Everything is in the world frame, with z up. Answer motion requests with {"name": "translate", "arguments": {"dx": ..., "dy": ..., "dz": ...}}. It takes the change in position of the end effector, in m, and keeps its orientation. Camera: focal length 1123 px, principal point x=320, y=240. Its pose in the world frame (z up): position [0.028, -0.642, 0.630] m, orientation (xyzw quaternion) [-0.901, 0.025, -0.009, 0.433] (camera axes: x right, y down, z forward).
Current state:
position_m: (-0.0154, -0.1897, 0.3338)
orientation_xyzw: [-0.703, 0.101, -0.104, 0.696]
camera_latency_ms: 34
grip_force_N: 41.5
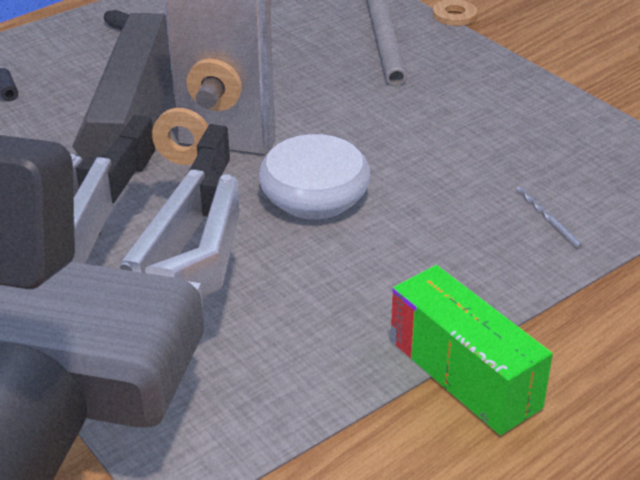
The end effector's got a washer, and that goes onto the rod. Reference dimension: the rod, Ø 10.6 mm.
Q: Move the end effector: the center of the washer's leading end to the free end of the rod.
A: {"name": "translate", "arguments": {"dx": 0.0096, "dy": 0.0320, "dz": -0.0004}}

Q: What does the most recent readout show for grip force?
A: 41.5 N
